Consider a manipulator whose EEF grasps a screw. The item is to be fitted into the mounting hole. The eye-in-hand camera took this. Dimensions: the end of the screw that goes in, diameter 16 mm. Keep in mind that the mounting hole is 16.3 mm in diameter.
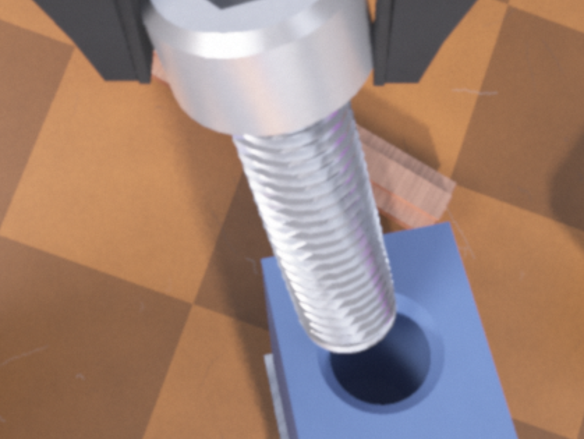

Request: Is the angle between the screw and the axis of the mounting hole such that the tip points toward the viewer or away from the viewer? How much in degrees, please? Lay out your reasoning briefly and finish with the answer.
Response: Tip at [348, 311]
50 mm back along its center line: [285, 99]
If it were straight, that would be at [360, 157]
The difference has a component of 55.9 px away from the viewer
At about 7.13 px/mm, that's 55.9 / 7.13 = 7.8 mm
Its back end leans asin(7.8 / 50) = 9° that way, so its tip points toward the viewer
Answer: toward, 9 degrees
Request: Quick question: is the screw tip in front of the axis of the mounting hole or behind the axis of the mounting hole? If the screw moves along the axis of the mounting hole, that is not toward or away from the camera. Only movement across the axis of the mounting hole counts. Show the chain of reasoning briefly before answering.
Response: Tip at [348, 311], mounting hole at [380, 350]
Gap along the axis ≈ 2.0 mm
Pushed straight in, it lands at [348, 315]
Its miss has a component of 30.6 px away from the viewer
Scale that way ≈ 5.96 px/mm
Offset = 30.6 / 5.96 = 5.1 mm
Answer: behind
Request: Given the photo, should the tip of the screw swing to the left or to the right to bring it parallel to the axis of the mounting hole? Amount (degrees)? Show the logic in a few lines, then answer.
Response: Tip at [348, 311]
50 mm back along its center line: [285, 99]
If it were straight, that would be at [360, 157]
The difference has a component of 84.1 px to the left
At about 8.29 px/mm, that's 84.1 / 8.29 = 10.1 mm
Its back end leans asin(10.1 / 50) = 12° that way, so its tip points to the right
Answer: left, 12 degrees
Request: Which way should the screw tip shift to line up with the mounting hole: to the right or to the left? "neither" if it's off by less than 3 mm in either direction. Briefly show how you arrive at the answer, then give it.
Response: Tip at [348, 311], mounting hole at [380, 350]
Gap along the axis ≈ 2.0 mm
Pushed straight in, it lands at [348, 315]
Its miss has a component of 36.3 px to the left
Scale that way ≈ 6.26 px/mm
Offset = 36.3 / 6.26 = 5.8 mm
Answer: right
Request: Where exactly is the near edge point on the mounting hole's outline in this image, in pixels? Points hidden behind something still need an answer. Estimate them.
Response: [375, 401]
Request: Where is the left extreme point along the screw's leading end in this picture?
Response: [304, 310]
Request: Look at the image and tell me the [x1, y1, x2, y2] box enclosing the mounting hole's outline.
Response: [329, 302, 431, 401]
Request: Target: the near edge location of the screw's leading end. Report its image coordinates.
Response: [342, 351]
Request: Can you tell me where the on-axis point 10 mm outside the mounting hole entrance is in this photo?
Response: [384, 328]
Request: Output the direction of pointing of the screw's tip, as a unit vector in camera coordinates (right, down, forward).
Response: [0.17, 0.64, 0.75]
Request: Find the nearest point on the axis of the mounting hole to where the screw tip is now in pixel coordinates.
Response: [381, 346]
